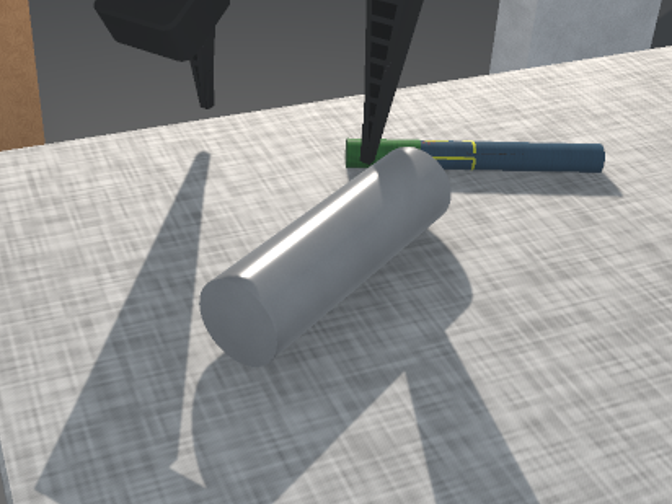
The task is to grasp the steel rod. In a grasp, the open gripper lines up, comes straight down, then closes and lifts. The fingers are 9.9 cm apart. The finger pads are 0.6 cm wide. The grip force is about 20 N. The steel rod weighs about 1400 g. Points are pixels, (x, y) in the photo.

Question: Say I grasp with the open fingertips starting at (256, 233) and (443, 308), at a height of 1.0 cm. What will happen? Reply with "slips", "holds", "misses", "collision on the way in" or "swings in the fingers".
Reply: holds
